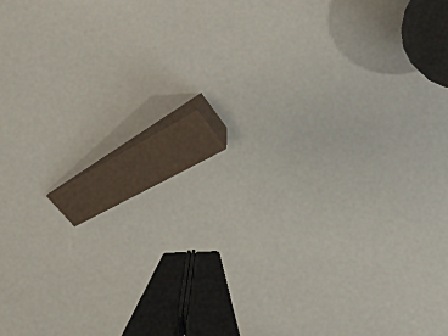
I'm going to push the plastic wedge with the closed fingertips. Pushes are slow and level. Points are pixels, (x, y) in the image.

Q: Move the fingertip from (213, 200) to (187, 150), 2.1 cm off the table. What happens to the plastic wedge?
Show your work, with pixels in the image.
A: In the image, it goes mostly up.
The center of mass is at (154, 155). Projected to the push's height, it's at (151, 163).
The push's line passes right of the center of mass.
Pushing up, right of the center of mass, turns it counterclockwise.
Answer: It slides, and turns counterclockwise by about 10° (seen from above).
